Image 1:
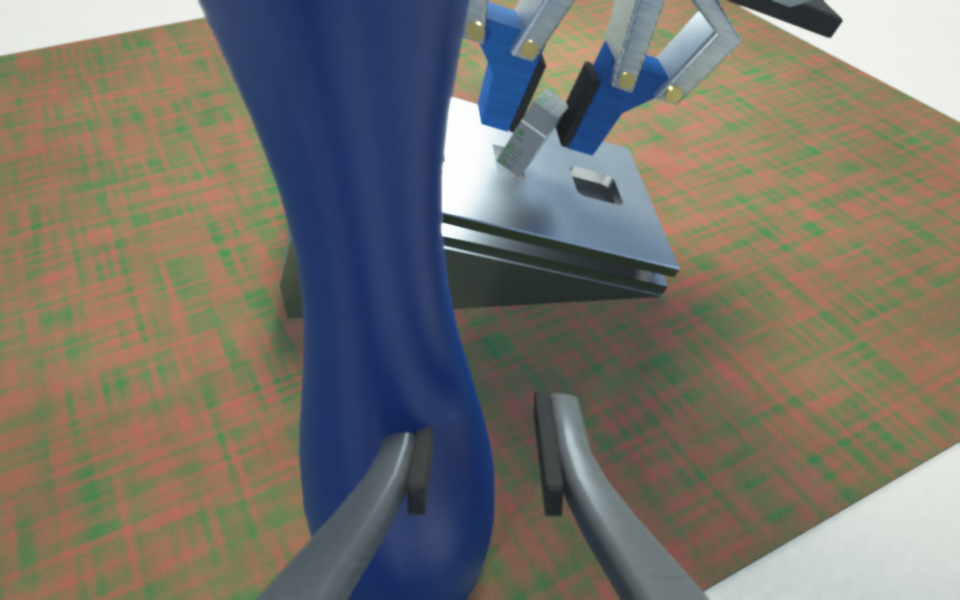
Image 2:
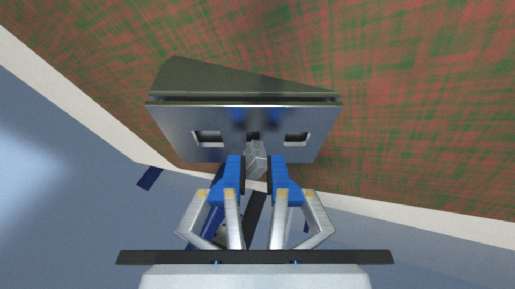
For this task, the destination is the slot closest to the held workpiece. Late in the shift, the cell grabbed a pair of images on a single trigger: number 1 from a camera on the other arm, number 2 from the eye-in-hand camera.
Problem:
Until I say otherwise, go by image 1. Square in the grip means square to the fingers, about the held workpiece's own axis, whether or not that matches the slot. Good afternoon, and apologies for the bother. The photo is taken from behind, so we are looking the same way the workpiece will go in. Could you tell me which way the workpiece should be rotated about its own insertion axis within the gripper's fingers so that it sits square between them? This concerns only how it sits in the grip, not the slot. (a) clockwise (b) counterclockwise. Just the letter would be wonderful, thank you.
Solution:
b
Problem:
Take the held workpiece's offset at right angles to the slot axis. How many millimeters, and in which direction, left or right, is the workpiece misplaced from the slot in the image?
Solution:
1.5 mm, right
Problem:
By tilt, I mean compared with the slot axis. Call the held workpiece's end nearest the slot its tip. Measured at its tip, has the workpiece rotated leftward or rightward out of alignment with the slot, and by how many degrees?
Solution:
Leftward, 8°
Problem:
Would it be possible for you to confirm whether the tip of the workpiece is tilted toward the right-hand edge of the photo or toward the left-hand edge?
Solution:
It is tilted toward the left-hand edge.
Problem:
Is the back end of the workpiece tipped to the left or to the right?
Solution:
right
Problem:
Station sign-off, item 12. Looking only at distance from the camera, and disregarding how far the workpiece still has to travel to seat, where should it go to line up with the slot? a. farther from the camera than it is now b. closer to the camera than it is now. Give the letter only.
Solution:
a
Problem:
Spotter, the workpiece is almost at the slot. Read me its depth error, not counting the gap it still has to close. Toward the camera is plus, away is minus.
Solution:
+4.4 mm
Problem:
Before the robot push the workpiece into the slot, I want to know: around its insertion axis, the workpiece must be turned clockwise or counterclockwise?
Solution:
Counterclockwise
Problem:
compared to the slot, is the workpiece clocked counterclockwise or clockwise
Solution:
clockwise
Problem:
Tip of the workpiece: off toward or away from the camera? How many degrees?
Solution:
Toward, 5°
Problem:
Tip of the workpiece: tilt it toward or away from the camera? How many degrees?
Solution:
Away, 5°
